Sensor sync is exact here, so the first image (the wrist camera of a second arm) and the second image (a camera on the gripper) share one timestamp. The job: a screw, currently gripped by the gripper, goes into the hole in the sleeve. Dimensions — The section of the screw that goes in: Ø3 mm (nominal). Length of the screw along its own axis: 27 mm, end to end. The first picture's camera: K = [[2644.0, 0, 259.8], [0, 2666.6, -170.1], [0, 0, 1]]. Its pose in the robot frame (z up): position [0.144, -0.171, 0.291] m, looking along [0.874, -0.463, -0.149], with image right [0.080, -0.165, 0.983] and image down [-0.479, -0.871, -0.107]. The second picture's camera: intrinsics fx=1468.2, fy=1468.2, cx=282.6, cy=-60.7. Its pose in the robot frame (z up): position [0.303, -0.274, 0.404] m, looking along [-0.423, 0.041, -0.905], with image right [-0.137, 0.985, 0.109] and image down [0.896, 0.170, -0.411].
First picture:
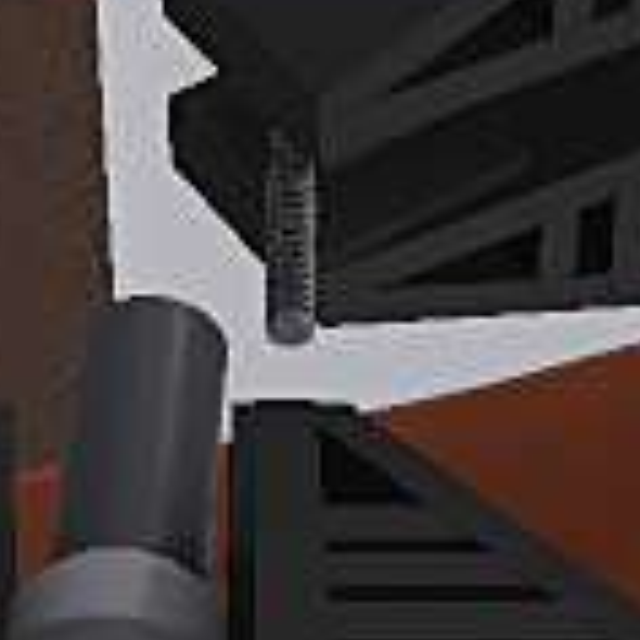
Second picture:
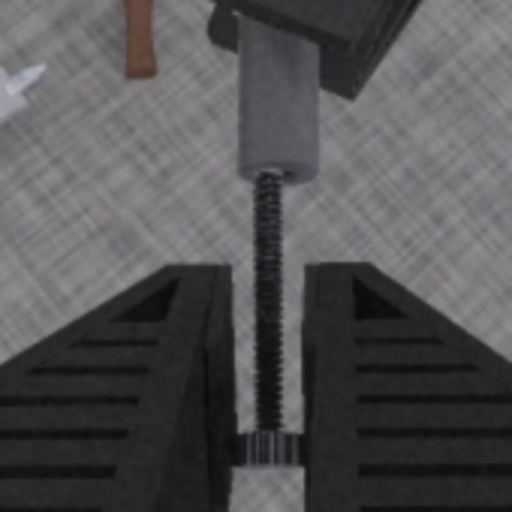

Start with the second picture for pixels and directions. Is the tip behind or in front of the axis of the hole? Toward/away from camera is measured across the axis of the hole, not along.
In front

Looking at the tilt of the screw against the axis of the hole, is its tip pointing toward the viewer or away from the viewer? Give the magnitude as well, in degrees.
2 deg toward

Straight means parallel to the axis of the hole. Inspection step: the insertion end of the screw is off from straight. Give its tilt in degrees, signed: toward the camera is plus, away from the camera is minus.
2°

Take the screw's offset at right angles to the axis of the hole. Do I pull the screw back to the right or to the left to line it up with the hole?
right

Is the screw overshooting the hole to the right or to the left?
left

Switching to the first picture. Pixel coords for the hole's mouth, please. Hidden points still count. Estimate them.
[154, 342]

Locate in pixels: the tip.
[289, 332]

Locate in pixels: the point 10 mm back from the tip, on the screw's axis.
[292, 206]

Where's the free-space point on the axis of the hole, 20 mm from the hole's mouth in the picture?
[181, 102]

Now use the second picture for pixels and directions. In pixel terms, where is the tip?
[267, 172]

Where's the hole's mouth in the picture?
[278, 176]

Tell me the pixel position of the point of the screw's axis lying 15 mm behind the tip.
[268, 332]

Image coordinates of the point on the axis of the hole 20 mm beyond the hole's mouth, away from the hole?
[278, 380]

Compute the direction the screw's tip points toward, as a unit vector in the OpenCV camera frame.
[-0.01, -0.92, 0.39]

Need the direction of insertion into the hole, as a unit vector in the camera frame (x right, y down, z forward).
[0.00, -0.91, 0.41]

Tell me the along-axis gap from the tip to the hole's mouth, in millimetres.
2

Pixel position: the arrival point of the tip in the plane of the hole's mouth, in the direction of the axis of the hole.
[268, 155]

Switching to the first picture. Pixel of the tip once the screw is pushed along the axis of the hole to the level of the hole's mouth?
[288, 354]
